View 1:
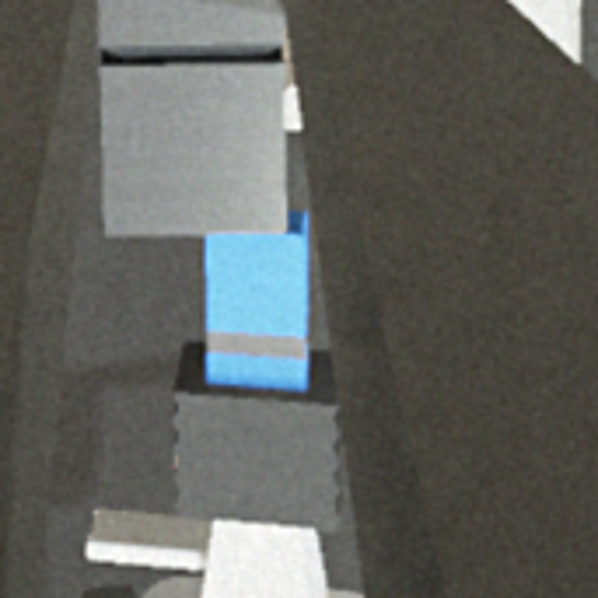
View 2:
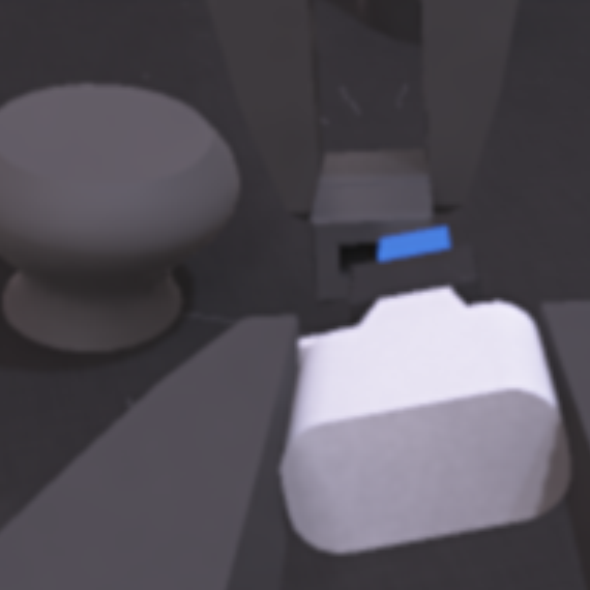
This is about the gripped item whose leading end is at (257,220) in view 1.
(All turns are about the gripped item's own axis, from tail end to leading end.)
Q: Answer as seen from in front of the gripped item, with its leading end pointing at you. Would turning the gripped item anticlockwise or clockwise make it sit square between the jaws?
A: Anticlockwise
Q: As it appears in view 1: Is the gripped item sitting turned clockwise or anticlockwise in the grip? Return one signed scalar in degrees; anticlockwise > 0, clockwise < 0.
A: -8
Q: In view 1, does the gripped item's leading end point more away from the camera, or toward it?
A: Toward
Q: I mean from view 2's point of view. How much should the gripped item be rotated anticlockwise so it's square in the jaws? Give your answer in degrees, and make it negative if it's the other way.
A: -8
